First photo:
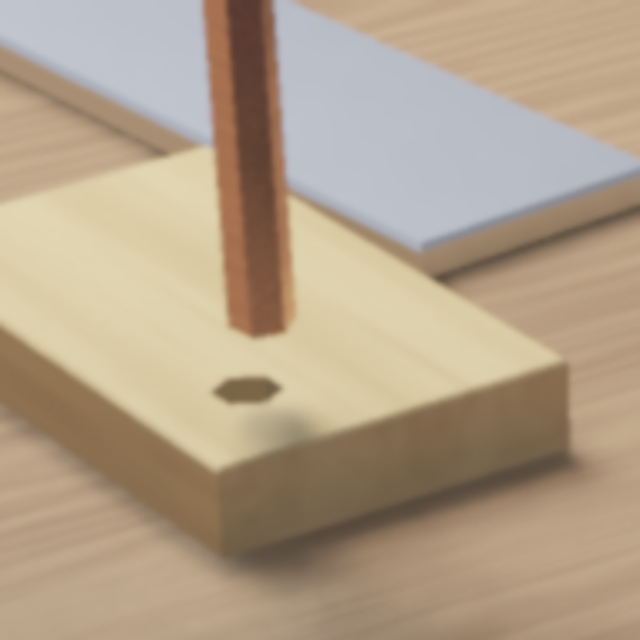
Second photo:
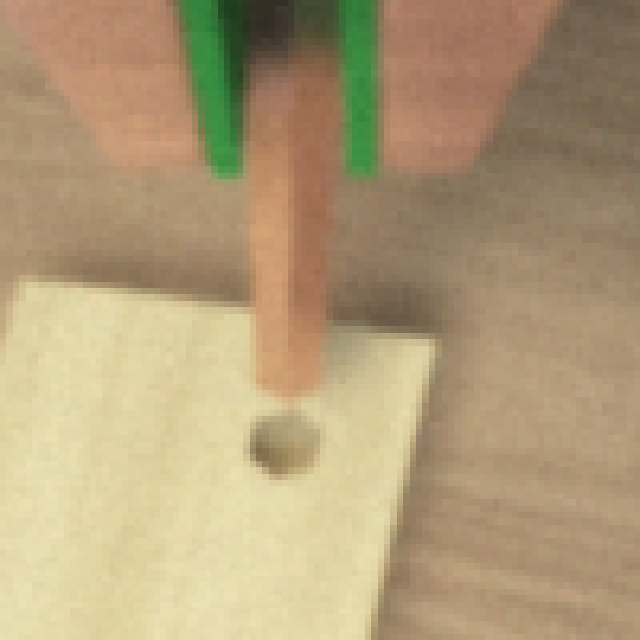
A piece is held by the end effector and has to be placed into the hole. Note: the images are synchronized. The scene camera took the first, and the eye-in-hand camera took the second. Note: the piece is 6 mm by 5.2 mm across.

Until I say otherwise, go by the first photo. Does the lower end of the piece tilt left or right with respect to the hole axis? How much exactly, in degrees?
right, 1°
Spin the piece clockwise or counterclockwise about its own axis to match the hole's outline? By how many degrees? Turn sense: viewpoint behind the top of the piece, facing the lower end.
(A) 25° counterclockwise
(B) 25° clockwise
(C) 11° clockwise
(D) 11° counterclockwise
C
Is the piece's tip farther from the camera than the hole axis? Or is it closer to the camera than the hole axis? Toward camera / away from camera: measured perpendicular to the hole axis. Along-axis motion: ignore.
closer
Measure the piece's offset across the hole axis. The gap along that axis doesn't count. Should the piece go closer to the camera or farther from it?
Farther
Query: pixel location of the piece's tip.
(262, 325)
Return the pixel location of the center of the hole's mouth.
(247, 390)
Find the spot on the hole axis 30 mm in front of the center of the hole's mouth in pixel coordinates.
(226, 62)
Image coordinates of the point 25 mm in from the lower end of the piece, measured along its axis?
(242, 55)
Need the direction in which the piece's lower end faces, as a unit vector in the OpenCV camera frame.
[0.06, 0.83, 0.56]
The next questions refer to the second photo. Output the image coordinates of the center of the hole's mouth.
(284, 443)
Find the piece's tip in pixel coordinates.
(289, 373)
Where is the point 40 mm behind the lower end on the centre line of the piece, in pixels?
(294, 86)
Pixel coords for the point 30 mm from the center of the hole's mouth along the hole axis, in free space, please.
(264, 279)
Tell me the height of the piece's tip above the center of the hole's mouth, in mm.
7 mm
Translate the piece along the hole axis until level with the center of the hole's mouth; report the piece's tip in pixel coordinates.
(292, 408)
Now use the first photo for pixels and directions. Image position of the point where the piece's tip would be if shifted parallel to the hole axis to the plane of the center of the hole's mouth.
(267, 402)
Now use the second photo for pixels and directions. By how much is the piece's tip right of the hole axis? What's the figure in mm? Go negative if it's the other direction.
1
